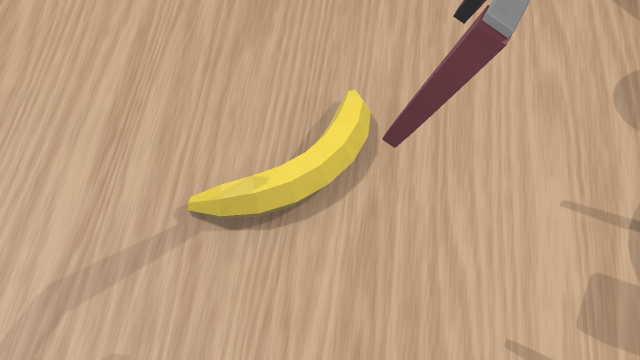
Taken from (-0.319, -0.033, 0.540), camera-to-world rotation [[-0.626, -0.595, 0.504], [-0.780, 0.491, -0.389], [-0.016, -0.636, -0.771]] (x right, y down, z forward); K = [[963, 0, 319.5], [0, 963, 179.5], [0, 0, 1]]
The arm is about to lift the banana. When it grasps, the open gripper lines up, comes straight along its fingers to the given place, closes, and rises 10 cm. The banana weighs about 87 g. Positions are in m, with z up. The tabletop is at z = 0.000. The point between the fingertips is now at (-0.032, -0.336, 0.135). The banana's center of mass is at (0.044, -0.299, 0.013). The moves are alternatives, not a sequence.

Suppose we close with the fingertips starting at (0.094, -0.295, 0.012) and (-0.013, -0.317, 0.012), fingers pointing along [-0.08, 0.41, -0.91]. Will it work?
Yes

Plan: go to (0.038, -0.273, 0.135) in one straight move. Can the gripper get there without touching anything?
Yes.

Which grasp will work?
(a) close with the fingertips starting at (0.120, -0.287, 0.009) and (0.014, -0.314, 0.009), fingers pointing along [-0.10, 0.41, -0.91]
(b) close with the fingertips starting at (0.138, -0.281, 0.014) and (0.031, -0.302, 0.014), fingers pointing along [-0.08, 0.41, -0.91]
(a)

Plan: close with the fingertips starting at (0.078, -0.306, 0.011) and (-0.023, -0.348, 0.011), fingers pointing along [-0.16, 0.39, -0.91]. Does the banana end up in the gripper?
Yes
